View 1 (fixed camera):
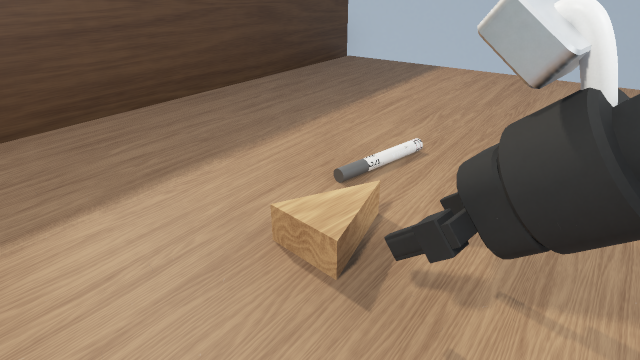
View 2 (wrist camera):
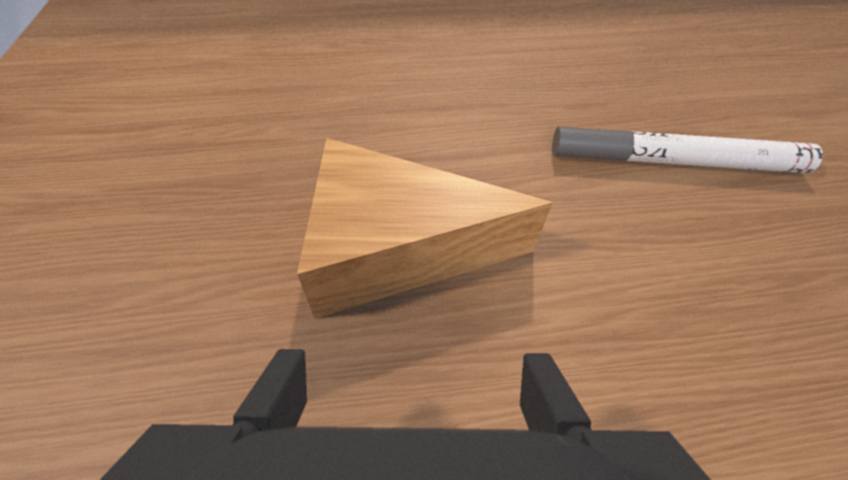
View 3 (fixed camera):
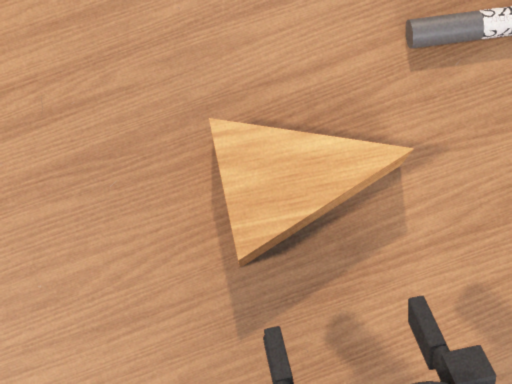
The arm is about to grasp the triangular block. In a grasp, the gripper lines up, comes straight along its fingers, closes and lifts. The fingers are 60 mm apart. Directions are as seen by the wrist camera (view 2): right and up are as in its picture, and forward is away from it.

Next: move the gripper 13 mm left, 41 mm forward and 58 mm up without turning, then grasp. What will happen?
The fingers miss it, and close on air.
